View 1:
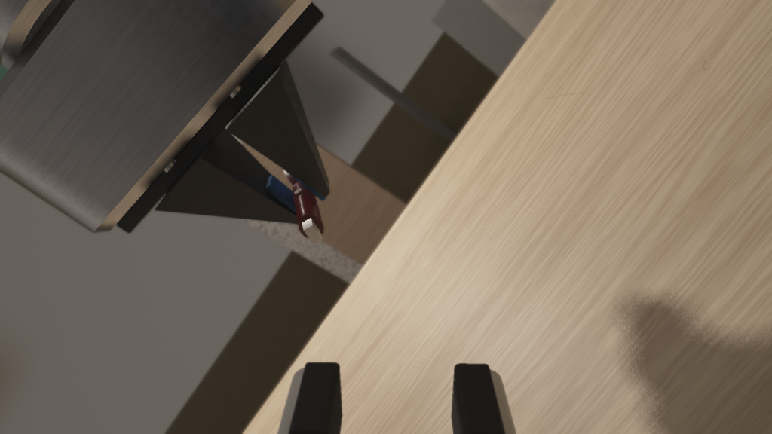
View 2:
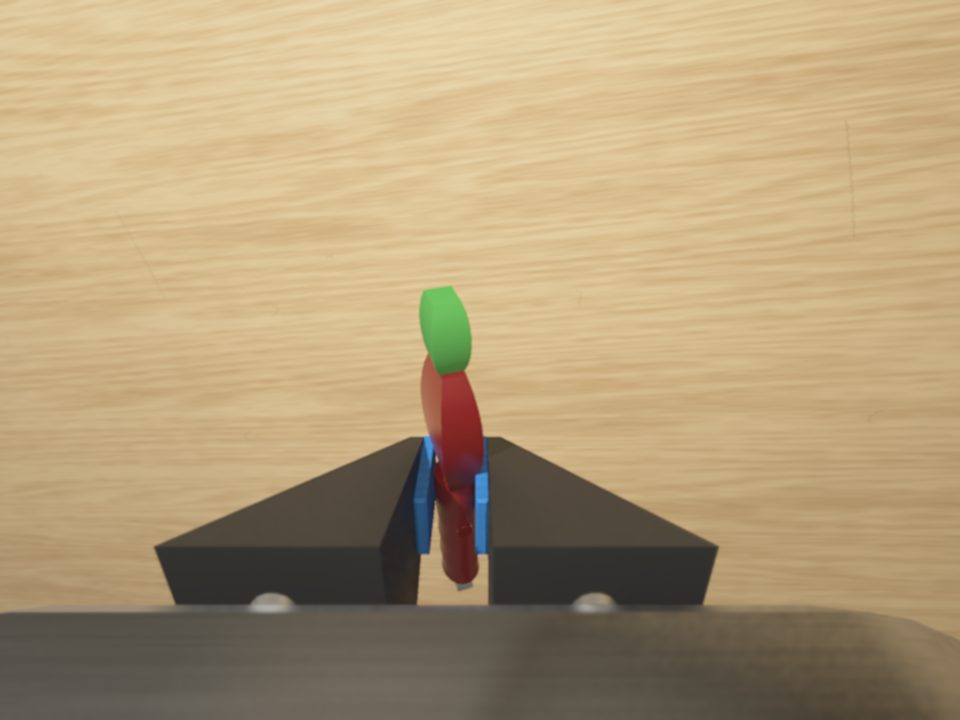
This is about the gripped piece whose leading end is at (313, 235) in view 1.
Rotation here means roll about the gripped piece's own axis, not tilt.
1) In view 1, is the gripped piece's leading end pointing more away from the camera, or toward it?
toward
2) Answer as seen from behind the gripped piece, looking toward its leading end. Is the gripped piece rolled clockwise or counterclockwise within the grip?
counterclockwise
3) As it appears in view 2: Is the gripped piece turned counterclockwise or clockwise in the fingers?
counterclockwise
